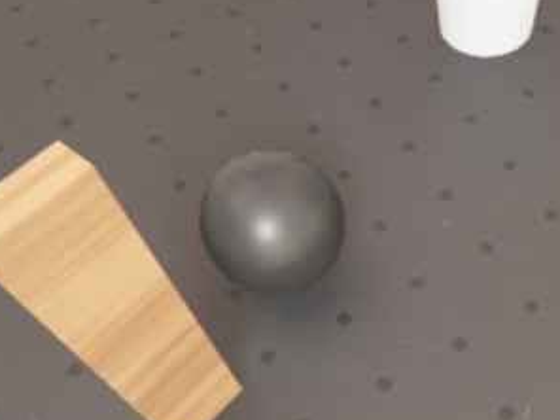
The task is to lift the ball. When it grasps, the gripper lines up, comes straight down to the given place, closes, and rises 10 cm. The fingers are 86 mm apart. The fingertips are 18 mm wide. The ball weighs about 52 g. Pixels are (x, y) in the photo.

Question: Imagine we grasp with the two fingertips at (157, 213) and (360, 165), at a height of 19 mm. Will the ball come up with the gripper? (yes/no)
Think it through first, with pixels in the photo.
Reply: Way in: clear.
The fingers overlap it by 29 mm from their tips.
They meet a corner or a slope.
That's too steep for friction to hold.
Answer: no
